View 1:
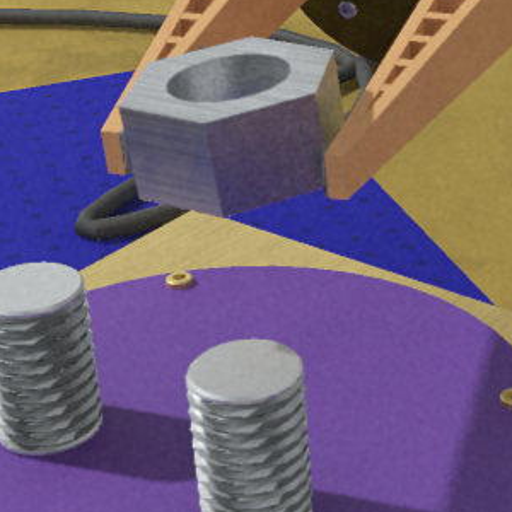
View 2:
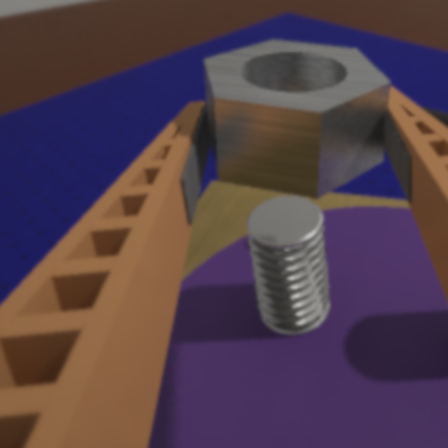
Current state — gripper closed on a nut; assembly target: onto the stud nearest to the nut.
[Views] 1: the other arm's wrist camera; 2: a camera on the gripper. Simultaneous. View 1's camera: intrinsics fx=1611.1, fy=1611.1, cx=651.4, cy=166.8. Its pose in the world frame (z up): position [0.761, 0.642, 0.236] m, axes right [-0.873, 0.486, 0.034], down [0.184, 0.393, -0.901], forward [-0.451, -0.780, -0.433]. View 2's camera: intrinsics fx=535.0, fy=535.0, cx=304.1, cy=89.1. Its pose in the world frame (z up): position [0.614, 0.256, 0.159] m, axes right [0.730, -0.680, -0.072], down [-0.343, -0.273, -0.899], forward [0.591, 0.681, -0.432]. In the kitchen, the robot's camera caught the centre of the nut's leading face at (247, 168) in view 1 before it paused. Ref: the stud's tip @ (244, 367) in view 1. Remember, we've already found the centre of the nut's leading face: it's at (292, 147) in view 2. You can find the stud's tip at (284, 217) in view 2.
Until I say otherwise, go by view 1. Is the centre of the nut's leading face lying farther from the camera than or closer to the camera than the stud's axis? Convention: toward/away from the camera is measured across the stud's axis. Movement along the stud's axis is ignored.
farther

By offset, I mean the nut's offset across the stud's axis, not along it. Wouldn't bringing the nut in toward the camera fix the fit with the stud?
Yes

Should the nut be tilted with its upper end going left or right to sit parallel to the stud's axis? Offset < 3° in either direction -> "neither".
right

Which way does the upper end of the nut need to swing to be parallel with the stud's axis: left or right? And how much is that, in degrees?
right, 6°
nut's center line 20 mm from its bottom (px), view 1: (229, 79)
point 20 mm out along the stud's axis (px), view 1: (237, 282)
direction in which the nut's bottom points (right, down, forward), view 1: [0.07, 0.90, 0.44]
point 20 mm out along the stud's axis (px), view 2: (278, 162)
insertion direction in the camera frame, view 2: [0.07, 0.90, 0.43]
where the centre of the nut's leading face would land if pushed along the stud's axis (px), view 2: (303, 259)
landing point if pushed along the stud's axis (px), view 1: (259, 319)

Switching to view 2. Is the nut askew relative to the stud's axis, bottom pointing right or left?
left

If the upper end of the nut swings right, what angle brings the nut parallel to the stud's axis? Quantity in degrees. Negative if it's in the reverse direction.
-6
